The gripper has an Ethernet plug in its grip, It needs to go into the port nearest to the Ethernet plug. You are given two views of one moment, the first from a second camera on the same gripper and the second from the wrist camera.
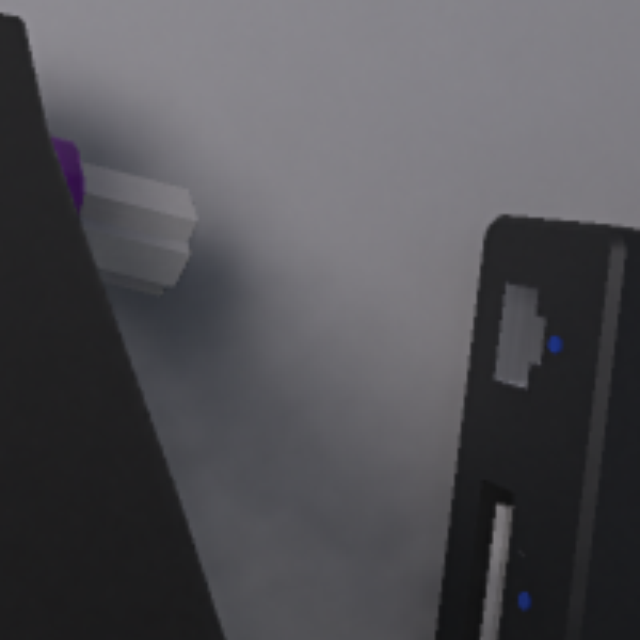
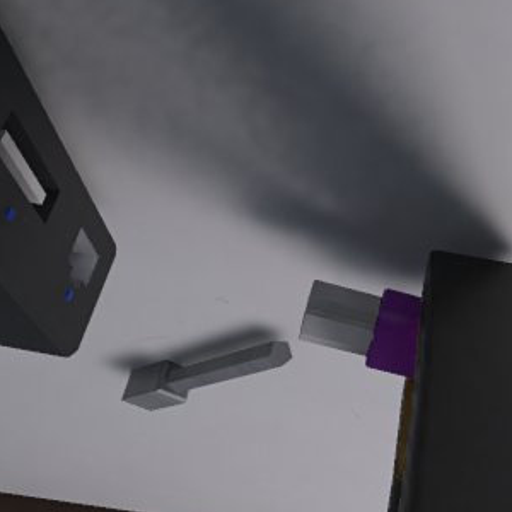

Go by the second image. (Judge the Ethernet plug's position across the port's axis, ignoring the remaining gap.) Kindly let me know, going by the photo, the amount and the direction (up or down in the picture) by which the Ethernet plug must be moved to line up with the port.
Up, 1.8 mm
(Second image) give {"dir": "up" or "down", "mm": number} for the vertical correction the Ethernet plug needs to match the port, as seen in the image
{"dir": "up", "mm": 1.8}
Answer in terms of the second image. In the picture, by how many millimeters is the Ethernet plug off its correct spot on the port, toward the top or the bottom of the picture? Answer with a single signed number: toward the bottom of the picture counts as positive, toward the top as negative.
+1.8 mm
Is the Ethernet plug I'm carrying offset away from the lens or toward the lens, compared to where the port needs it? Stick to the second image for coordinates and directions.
It's offset away from the lens.
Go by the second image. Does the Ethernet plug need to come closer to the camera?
Yes.
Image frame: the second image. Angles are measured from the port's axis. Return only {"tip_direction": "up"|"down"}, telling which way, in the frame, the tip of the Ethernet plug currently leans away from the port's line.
{"tip_direction": "up"}
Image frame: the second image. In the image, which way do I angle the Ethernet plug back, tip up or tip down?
Tip down
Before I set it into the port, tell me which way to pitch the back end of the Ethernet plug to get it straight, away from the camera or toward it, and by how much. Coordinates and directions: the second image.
Toward the camera by 5°
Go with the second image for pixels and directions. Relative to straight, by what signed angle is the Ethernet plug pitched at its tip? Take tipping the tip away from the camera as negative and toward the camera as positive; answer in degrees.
+5°
